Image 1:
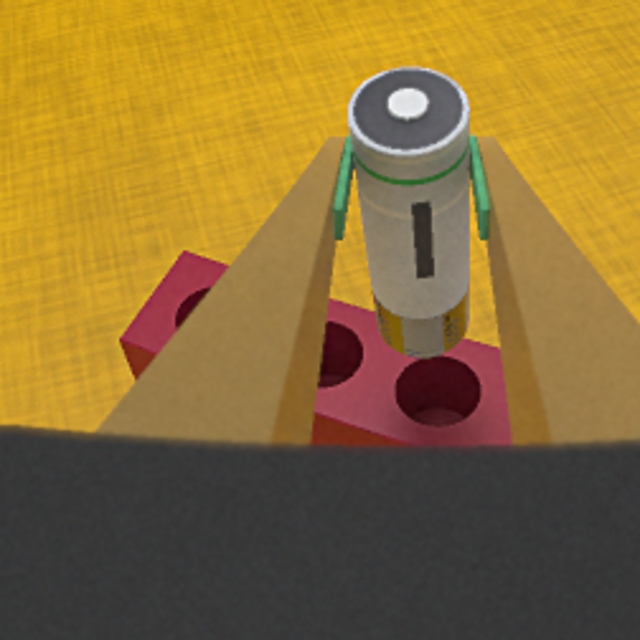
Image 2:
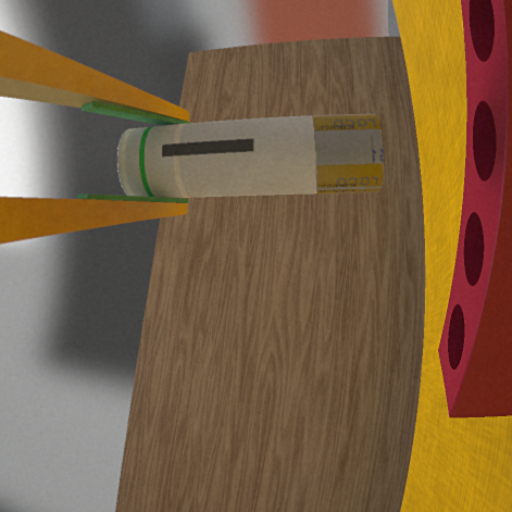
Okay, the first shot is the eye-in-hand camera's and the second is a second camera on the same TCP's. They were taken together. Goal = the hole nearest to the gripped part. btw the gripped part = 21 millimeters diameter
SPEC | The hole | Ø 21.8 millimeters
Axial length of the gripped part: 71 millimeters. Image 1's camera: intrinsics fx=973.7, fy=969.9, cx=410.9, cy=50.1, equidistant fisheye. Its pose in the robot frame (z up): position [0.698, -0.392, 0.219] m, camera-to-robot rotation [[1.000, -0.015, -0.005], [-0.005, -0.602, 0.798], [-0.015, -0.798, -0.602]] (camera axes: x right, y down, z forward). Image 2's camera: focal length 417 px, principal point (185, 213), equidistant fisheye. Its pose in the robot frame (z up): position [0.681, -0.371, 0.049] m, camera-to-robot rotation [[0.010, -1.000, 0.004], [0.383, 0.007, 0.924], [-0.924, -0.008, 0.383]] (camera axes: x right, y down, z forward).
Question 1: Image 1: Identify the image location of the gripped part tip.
(423, 318)

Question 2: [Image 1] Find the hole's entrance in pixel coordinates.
(438, 390)

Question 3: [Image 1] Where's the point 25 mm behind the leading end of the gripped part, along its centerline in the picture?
(418, 256)

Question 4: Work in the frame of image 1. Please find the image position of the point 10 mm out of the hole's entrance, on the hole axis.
(438, 368)

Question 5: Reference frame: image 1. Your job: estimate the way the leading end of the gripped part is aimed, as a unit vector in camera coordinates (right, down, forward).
[0.05, 0.73, 0.68]

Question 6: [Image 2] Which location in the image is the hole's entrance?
(483, 140)

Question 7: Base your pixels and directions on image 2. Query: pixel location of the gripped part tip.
(377, 152)

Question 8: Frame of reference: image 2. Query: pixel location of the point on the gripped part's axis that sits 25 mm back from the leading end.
(286, 155)

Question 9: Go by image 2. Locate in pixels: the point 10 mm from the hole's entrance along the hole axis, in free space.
(450, 140)

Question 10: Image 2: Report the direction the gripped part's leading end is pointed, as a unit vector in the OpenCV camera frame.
[0.96, -0.02, -0.28]

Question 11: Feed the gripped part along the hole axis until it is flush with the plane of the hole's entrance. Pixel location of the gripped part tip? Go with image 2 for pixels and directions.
(484, 153)

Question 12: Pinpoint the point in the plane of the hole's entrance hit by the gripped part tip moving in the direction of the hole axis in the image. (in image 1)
(423, 391)

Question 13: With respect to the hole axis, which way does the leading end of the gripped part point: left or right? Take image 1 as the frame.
Right

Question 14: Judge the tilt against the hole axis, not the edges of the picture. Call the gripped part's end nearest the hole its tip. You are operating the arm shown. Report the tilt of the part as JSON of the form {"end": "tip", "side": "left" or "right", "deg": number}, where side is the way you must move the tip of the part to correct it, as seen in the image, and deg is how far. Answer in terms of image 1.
{"end": "tip", "side": "left", "deg": 2}

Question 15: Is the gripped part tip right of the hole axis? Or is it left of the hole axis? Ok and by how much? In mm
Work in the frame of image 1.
3.5 mm left

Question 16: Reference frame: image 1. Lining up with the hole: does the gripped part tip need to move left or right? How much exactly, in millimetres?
3.5 mm right

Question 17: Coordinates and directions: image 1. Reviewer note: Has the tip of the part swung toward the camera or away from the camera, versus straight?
The tip has swung 6° away from the camera.

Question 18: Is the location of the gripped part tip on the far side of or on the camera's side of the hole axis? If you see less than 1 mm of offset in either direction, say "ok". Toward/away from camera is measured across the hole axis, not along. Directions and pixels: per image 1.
ok
